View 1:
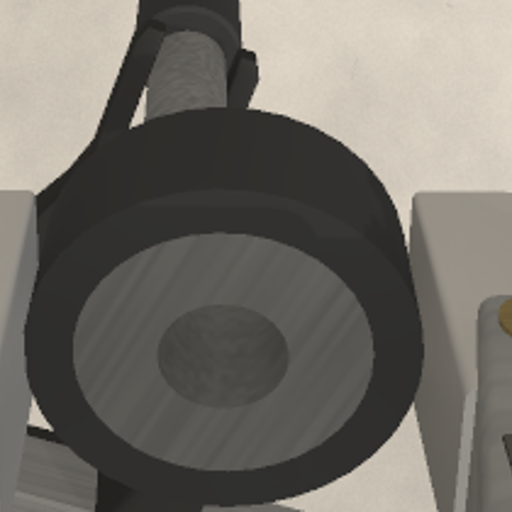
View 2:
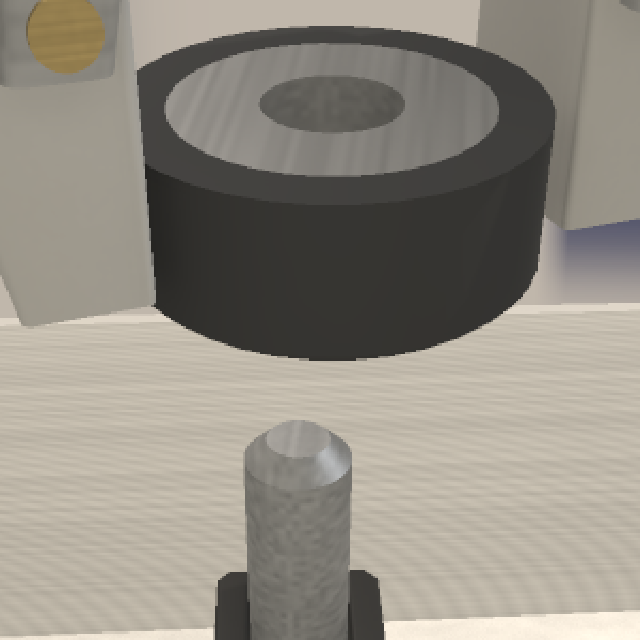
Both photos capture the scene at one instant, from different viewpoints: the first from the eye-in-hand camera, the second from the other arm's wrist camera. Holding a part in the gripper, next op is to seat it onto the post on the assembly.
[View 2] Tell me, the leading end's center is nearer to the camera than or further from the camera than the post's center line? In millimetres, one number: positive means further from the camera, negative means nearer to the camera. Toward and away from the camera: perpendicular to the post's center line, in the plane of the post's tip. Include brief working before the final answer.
View 2: leading end at [332, 252], post at [298, 438]
View 1: leading end at [224, 256], post at [184, 180]
Let g be the gap along the axis, d the offset away from view 2's camera, and s the offset to the right in view 2
s ≈ 2.8 mm
In view 2 it looks 15.3 mm out along the axis: 0.82 g + 0.58 d - 0.01 s = 15.3
In view 1 it looks 6.8 mm out along the axis: 0.56 g - 0.78 d + 0.29 s = 6.8
Solving: g = 16.0 mm, d = 3.8 mm
Final answer: +3.8
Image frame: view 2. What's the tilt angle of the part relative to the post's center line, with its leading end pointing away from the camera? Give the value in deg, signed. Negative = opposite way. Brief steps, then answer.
If it were straight, the part would be seen about 63° from end-on
It's seen about 61° from end-on
Its rear end leans 63 - 61 = 2° nearer to the camera, so its leading end points further from the camera
Final answer: +2
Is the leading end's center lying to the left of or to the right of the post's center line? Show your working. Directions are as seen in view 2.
Leading end at [332, 252], post at [298, 438]
Gap along the axis ≈ 16.1 mm
Pushed straight on, it lands at [329, 414]
Its miss has a component of 31.6 px to the right
Scale that way ≈ 11.21 px/mm
Offset = 31.6 / 11.21 = 2.8 mm
Final answer: right
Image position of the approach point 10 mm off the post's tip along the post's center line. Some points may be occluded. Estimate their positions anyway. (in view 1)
[182, 238]
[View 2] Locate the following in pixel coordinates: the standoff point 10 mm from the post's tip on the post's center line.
[297, 339]
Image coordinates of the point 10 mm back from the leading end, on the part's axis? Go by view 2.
[332, 136]
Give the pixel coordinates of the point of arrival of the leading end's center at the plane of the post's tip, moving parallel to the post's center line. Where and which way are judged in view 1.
[222, 160]
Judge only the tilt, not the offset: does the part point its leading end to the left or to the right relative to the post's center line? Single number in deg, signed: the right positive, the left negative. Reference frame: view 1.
+1
